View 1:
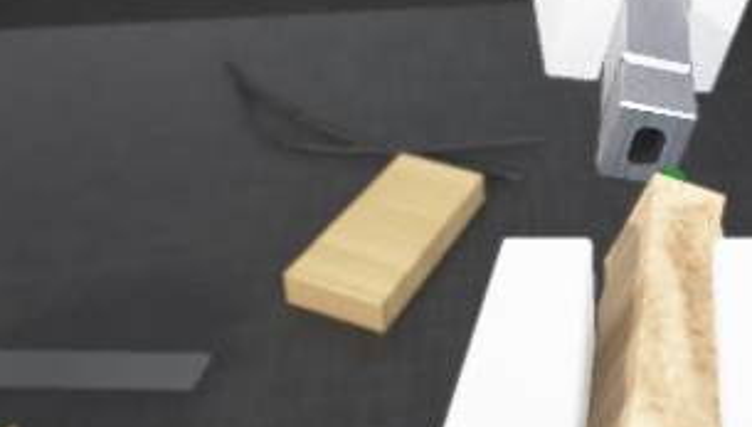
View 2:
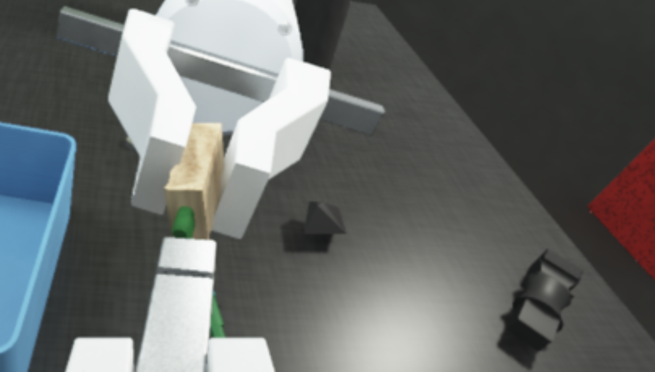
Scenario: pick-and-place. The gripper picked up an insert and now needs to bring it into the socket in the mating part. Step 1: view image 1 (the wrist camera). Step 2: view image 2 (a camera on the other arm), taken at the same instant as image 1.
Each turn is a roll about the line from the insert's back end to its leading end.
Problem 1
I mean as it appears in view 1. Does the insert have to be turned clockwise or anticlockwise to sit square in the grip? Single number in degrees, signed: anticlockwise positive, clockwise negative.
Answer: +22
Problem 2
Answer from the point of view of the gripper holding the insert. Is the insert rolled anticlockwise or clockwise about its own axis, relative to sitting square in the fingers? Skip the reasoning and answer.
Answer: clockwise
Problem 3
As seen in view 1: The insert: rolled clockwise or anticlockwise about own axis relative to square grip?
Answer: clockwise
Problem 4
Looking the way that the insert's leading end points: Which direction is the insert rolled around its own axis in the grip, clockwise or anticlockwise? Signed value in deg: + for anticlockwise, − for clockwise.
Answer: -22
